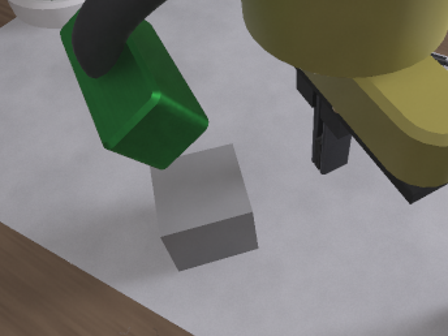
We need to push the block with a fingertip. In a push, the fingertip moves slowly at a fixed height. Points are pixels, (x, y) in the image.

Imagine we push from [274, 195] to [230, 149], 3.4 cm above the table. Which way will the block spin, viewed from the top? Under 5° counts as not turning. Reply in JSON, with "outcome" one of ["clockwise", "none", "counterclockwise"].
{"outcome": "counterclockwise"}
